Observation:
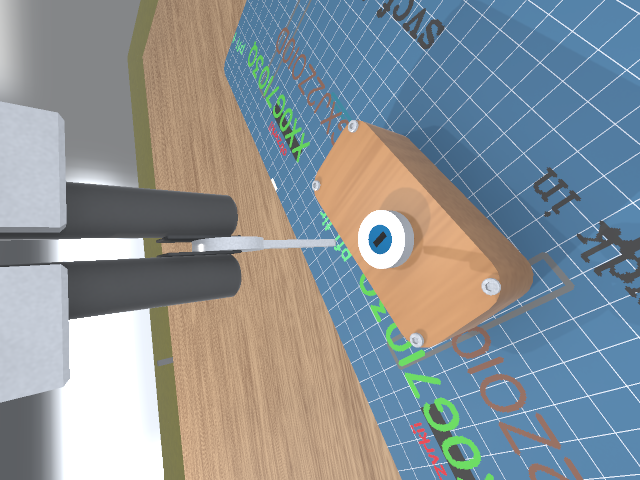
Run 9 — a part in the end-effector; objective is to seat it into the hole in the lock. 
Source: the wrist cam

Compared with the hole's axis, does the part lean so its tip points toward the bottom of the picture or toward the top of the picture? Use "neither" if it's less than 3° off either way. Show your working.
Tip at [334, 242]
50 mm back along its center line: [208, 246]
If it were straight, that would be at [208, 246]
The difference has a component of 0.0 px toward the bottom of the picture
At about 3.46 px/mm, that's 0.0 / 3.46 = 0.0 mm
Its back end leans asin(0.0 / 50) = 0° that way
Answer: neither
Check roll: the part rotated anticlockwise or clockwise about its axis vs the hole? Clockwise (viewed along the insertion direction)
clockwise
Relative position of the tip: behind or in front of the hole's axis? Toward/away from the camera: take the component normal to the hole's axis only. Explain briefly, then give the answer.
Tip at [334, 242], hole at [379, 239]
Gap along the axis ≈ 25.3 mm
Pushed straight in, it lands at [375, 241]
Its miss has a component of 4.5 px away from the viewer
Scale that way ≈ 1.78 px/mm
Offset = 4.5 / 1.78 = 2.5 mm
Answer: behind
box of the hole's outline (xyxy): [372, 230, 386, 247]
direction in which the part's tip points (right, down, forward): [0.76, -0.01, 0.65]
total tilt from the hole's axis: 0°
